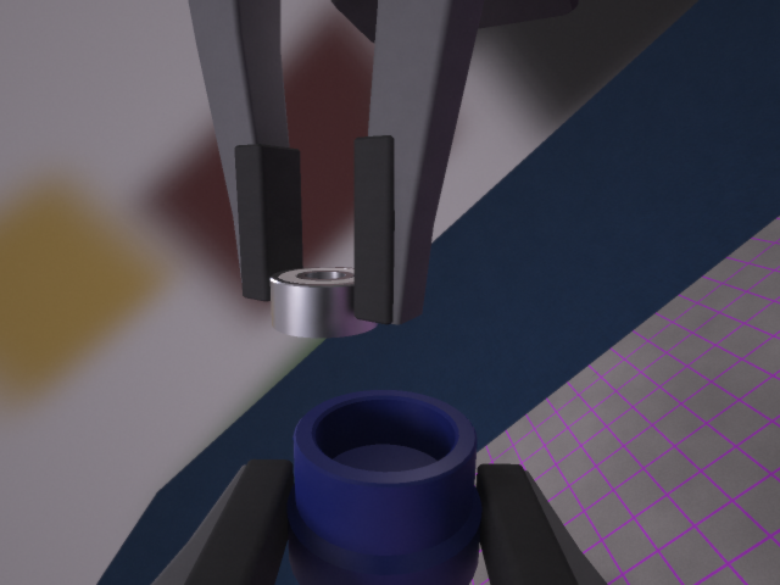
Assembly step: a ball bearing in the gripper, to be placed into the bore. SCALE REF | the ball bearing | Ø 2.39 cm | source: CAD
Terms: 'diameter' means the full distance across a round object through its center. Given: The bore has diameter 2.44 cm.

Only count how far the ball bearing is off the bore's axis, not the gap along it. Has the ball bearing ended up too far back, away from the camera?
Yes

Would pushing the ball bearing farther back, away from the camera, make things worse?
Yes

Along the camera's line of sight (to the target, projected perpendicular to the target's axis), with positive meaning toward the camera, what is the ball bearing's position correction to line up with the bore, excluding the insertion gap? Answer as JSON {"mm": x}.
{"mm": 26.4}

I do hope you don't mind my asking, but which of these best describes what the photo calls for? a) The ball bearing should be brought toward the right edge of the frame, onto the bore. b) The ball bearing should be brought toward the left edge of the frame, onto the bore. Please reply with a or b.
a
